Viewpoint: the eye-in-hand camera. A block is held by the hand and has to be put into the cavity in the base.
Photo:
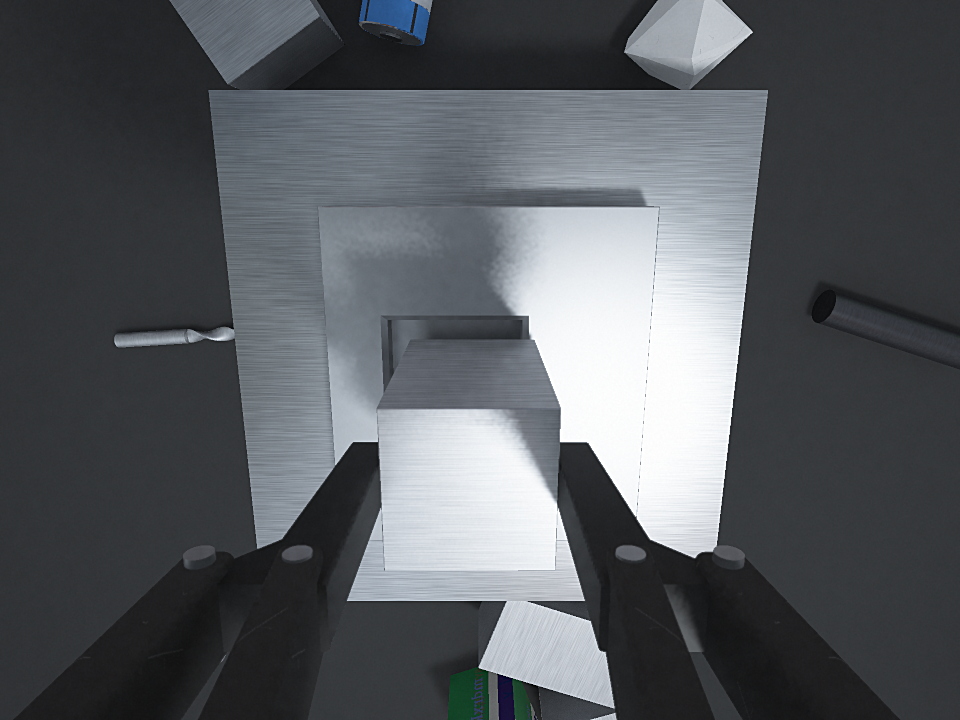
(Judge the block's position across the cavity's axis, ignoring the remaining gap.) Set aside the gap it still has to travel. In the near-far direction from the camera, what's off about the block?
It's too far from the camera.

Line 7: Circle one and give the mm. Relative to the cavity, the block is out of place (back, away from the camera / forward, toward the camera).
Back, away from the camera, 2.9 mm

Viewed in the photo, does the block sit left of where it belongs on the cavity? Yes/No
No

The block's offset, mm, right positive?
6.2 mm
